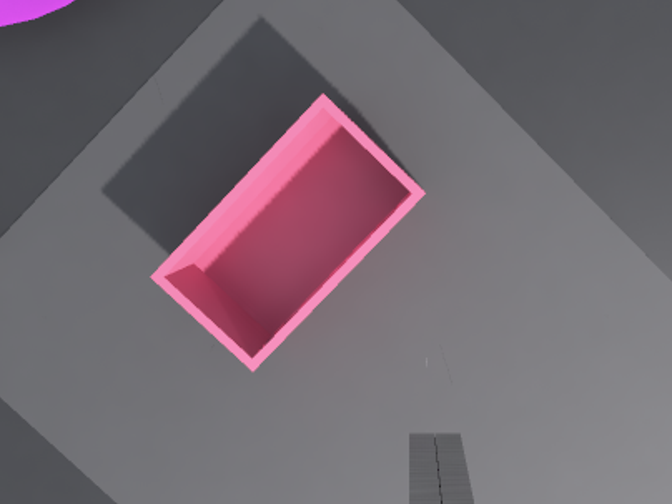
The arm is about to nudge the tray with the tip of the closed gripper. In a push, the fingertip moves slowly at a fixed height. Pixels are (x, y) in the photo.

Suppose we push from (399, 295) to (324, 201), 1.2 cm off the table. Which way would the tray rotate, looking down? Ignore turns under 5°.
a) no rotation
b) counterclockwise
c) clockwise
b
